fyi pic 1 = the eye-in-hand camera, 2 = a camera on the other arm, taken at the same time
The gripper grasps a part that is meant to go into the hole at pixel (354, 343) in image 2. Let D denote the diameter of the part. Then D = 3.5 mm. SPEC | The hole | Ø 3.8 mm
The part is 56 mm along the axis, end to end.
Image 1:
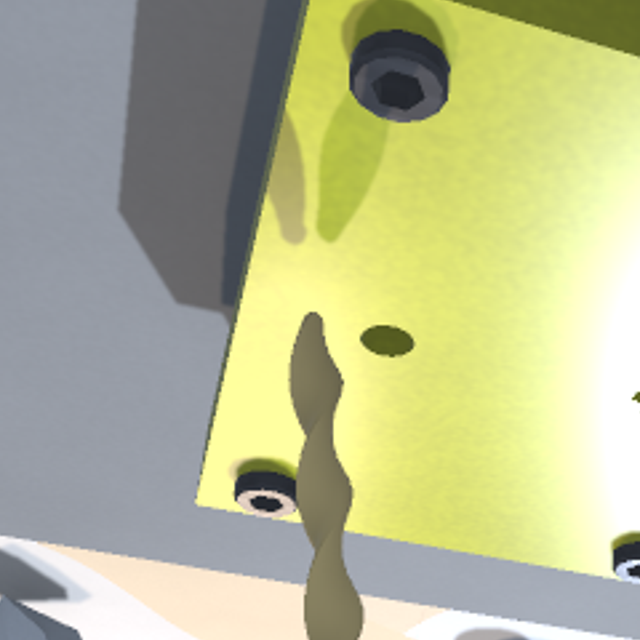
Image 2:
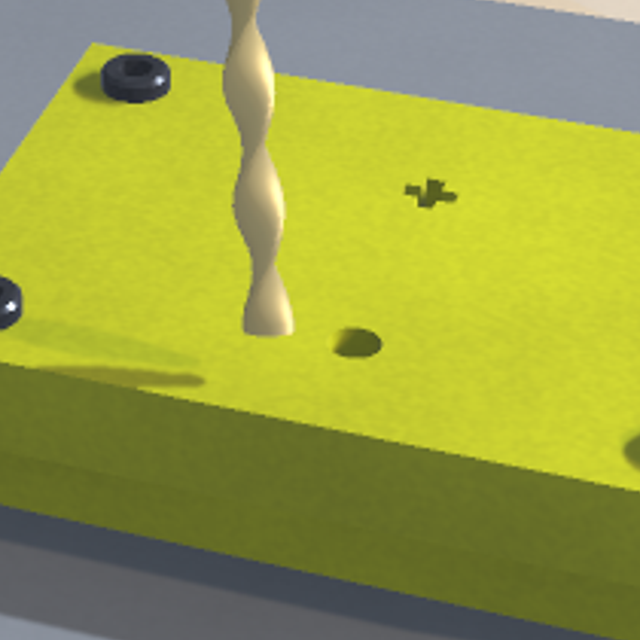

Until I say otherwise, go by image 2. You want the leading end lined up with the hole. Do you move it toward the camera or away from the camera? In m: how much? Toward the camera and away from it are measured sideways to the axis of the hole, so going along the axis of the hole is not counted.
0.004 m away

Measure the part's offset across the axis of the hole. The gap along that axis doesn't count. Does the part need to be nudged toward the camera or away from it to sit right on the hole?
Away from it

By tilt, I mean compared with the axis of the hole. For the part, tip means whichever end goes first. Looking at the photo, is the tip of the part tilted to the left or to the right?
To the right.

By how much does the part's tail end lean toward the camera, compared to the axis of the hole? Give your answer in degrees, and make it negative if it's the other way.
-10

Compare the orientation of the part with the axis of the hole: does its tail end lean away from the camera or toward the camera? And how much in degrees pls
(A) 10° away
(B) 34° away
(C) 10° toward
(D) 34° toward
A

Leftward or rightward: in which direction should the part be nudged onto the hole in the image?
Rightward

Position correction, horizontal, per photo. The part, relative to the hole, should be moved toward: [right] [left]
Right
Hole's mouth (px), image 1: [387, 341]
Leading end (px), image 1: [312, 329]
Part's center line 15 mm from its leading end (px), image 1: [326, 515]
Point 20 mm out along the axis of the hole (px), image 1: [361, 595]
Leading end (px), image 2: [268, 331]
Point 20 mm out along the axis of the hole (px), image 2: [367, 93]
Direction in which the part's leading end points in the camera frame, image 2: [0.12, 0.93, 0.36]
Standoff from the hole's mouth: 0.004 m
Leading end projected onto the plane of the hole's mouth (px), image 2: [267, 375]
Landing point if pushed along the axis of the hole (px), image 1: [317, 285]
